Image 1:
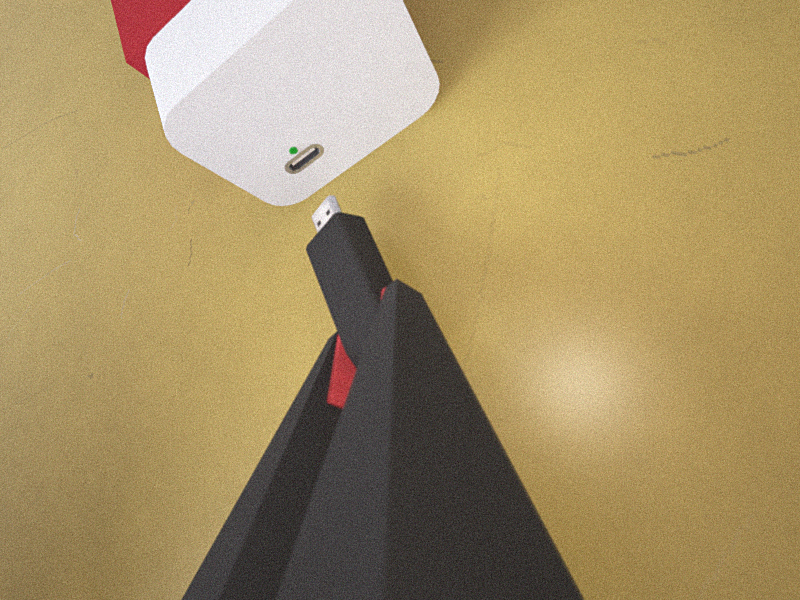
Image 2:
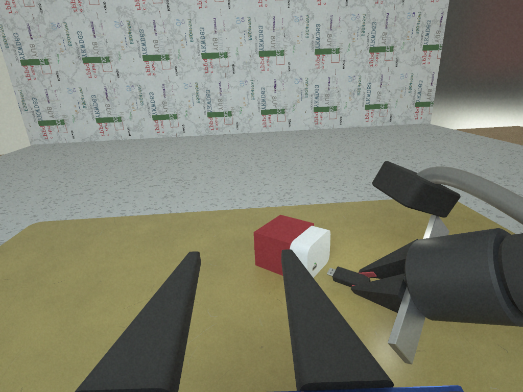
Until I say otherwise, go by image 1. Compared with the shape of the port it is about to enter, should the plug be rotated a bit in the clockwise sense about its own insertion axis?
Yes

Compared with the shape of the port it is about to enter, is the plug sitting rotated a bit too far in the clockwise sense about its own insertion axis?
No
